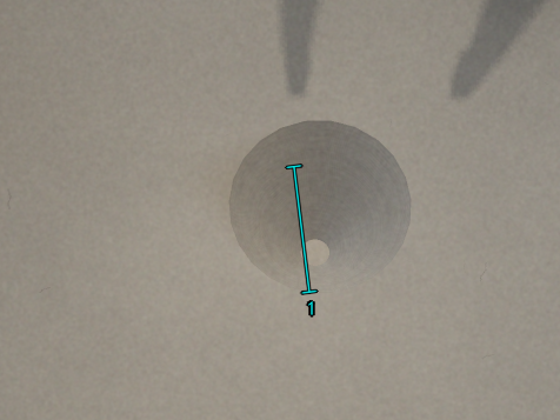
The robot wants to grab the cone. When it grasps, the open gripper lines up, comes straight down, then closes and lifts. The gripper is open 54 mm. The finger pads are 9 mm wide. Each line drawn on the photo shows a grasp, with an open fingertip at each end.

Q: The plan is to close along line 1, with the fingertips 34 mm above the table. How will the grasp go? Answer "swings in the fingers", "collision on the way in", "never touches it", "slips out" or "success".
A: slips out
